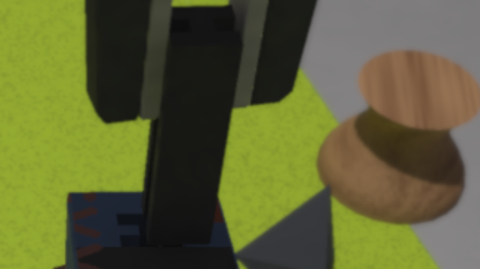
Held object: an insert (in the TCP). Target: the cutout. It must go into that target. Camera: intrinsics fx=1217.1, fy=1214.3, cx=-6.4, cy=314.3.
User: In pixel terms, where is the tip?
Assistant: (175, 223)

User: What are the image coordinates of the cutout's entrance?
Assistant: (150, 229)

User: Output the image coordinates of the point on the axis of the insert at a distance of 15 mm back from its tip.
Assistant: (188, 123)

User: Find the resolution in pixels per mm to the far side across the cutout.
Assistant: 4.4

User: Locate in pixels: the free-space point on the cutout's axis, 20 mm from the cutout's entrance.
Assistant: (163, 75)

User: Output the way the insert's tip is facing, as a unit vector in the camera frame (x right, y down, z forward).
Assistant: [0.01, 0.68, 0.73]

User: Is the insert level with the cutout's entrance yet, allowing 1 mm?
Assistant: yes

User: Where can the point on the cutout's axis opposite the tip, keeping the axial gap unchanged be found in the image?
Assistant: (150, 223)

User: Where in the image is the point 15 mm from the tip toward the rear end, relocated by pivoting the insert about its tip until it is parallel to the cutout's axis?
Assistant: (186, 109)

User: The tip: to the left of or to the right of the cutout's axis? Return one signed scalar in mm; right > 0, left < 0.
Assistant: 2.9

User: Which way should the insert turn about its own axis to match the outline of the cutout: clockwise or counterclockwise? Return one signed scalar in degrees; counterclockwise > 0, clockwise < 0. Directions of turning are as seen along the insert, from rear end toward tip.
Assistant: -1.6

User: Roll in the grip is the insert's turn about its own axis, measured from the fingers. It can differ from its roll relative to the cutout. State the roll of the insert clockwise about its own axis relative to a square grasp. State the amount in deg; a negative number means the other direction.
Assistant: 9.7

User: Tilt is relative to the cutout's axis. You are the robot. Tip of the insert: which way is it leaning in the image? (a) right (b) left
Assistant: b

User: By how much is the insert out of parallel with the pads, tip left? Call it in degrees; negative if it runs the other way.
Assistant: -0.4

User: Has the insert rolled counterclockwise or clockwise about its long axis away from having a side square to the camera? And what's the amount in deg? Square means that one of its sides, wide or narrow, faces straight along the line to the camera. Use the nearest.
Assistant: 12.7° counterclockwise

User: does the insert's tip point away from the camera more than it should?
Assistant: yes

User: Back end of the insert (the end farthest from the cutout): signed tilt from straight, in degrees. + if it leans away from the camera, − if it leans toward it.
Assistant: -10.7°

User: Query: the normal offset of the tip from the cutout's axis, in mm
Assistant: 2.9
